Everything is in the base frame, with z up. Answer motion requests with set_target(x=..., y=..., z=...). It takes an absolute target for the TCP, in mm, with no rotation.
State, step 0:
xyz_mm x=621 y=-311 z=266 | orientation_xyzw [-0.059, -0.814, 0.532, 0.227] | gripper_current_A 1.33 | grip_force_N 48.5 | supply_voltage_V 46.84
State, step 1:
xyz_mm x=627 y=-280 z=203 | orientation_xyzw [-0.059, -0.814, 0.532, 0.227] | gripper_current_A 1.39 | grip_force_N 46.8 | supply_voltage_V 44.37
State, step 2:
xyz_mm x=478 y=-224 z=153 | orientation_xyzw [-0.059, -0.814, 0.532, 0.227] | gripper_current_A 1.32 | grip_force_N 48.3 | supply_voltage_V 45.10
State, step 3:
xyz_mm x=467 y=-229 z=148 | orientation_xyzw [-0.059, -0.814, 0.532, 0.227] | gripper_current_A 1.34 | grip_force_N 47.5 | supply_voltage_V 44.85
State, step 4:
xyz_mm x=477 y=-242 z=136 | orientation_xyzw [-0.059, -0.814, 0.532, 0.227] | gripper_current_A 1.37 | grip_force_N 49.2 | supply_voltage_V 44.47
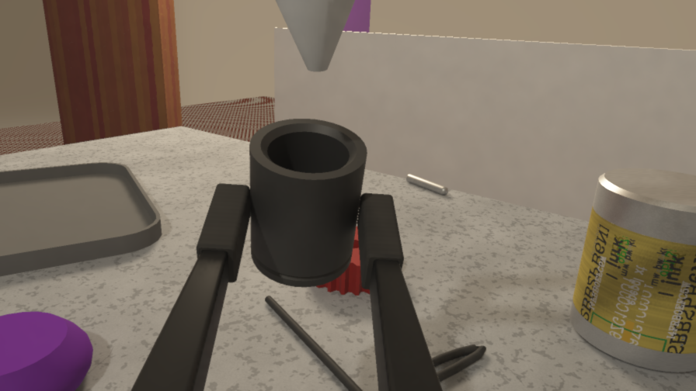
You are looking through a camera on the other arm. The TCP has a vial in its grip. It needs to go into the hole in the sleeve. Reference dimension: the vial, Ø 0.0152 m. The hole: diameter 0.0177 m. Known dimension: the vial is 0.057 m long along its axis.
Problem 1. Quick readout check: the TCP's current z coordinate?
136
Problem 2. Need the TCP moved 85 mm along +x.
set_target(x=562, y=-242, z=136)
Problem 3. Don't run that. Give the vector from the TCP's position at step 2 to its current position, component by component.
x=-1 y=-18 z=-17
